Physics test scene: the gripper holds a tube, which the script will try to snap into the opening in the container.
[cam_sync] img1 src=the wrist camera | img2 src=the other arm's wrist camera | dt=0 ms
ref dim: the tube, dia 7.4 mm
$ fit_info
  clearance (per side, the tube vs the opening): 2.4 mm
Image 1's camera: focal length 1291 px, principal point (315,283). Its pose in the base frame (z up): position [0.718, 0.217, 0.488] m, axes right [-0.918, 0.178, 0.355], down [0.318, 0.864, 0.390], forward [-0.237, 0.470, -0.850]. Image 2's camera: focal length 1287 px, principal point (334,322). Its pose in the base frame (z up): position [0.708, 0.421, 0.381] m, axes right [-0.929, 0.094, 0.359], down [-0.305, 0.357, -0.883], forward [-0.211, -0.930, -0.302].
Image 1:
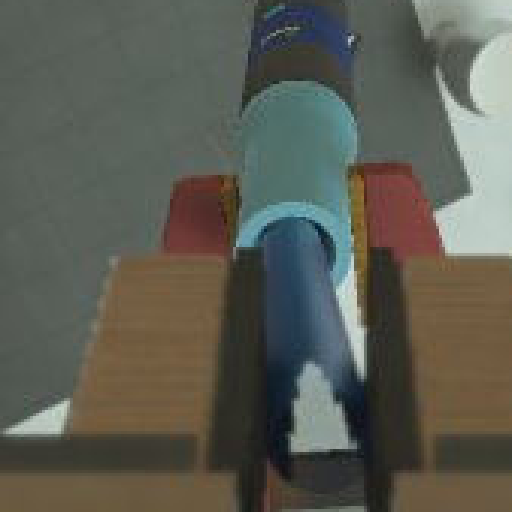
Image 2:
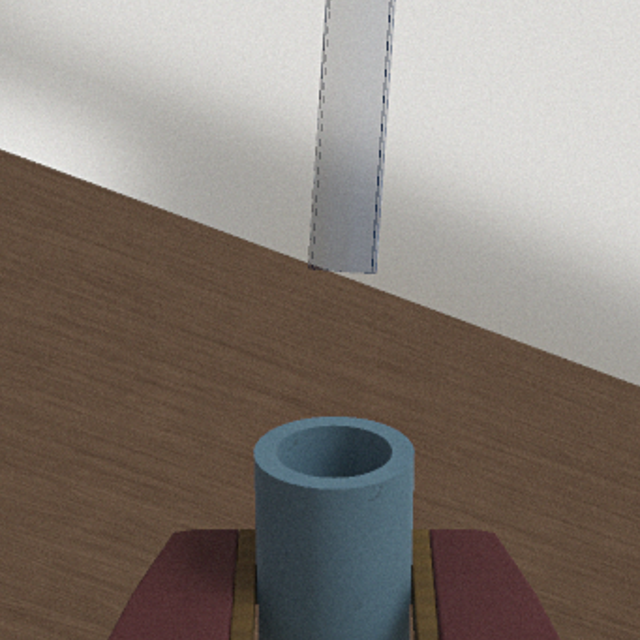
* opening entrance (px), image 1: (293,254)
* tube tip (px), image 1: (291,244)
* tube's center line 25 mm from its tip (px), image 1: (297,280)
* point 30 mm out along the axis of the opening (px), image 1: (290,365)
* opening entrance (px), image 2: (334,450)
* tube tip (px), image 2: (342,271)
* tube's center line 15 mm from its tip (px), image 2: (351,131)
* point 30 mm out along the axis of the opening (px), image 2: (334,171)
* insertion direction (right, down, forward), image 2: [0.00, 0.93, 0.36]
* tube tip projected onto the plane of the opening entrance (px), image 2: (341,410)
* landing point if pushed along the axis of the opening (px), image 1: (293,191)
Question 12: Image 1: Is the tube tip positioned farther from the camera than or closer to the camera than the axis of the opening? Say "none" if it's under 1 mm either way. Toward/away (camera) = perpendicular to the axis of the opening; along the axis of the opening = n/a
closer
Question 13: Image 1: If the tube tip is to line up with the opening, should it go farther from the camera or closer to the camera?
farther
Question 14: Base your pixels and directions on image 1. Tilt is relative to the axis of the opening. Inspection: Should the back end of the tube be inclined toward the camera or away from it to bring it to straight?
The back end should be inclined 18° away from the camera.
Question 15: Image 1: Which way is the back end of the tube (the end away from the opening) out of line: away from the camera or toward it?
Toward it
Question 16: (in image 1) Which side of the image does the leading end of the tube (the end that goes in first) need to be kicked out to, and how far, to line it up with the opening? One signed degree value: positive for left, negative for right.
-2°
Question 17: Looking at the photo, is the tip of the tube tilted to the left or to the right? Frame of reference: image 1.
To the left.
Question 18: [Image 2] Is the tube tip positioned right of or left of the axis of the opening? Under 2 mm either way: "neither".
neither
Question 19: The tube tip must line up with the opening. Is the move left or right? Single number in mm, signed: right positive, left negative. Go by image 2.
-0.8
